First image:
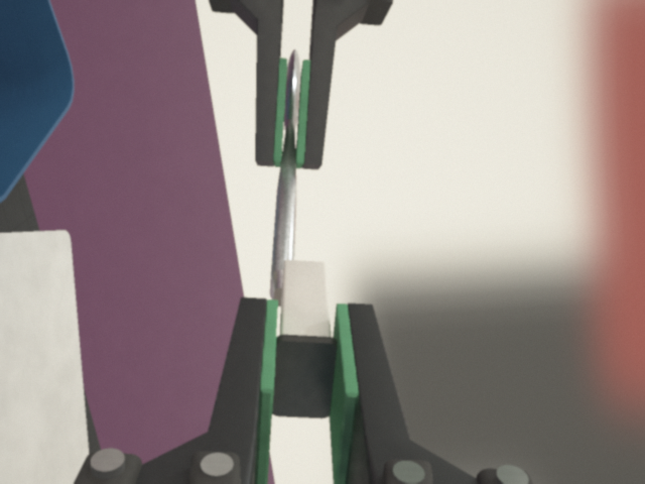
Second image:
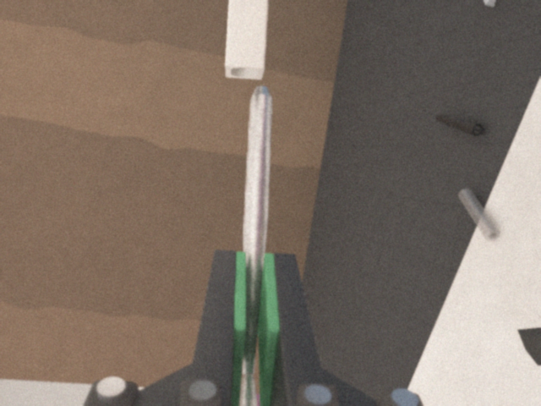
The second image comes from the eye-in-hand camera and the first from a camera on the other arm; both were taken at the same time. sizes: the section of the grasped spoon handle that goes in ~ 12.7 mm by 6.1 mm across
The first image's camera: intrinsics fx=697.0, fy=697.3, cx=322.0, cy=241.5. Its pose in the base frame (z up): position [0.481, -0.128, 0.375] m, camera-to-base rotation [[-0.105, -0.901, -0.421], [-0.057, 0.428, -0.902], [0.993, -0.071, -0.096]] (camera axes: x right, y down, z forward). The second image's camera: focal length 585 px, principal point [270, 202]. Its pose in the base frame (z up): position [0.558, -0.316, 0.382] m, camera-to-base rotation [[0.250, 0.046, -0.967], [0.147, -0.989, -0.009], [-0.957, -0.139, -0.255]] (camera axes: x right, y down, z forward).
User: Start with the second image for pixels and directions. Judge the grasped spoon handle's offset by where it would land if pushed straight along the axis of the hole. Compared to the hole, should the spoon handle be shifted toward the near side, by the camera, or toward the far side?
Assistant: Toward the near side, 4.8 mm.
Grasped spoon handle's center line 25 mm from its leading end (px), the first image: [284, 231]
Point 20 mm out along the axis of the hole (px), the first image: [302, 256]
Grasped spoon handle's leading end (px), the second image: [261, 92]
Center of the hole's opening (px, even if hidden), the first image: [302, 290]
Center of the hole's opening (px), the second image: [244, 72]
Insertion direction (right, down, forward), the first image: [0.03, 0.42, -0.91]
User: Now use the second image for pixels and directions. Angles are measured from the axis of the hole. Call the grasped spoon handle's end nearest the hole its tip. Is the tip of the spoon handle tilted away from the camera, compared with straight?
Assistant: Yes
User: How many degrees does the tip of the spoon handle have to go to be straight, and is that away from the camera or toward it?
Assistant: 19°, toward the camera
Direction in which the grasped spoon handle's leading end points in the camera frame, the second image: [0.04, -0.95, 0.30]
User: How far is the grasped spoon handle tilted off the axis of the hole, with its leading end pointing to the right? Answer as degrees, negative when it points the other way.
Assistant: 0
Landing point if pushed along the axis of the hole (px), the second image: [262, 77]
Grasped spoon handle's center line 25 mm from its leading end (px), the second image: [257, 173]
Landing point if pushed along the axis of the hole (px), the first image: [280, 305]
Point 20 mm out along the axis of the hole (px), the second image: [240, 144]
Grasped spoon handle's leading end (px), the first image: [280, 297]
